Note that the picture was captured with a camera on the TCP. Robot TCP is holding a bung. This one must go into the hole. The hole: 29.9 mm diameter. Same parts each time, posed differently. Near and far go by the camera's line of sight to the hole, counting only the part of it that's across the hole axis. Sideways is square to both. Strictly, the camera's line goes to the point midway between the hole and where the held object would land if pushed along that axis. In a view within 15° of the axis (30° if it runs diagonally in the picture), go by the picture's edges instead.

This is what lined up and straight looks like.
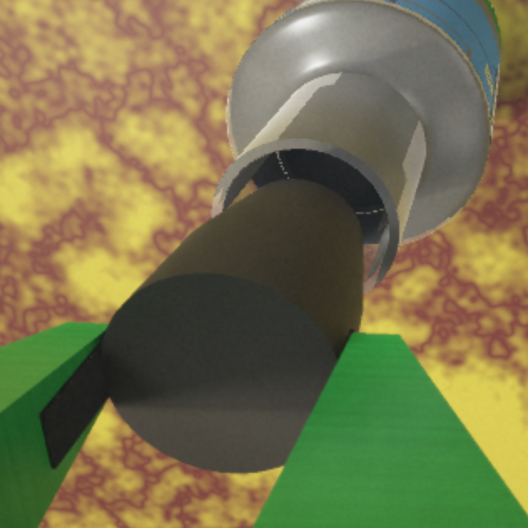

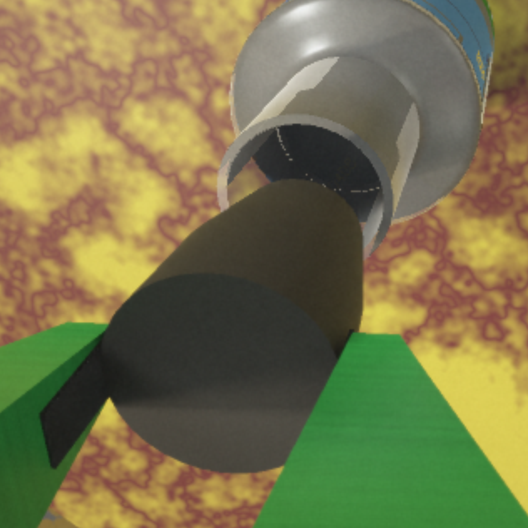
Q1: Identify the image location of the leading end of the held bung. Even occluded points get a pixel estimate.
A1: (299, 237)

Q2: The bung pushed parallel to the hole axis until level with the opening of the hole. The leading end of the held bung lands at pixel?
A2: (319, 201)

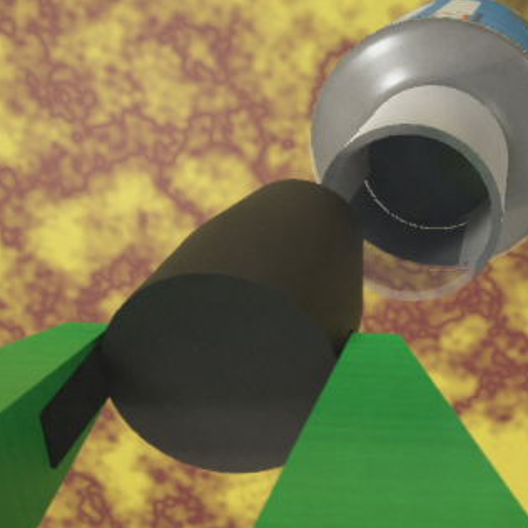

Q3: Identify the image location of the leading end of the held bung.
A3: (299, 237)

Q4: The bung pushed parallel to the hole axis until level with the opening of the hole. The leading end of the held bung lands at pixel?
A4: (309, 224)
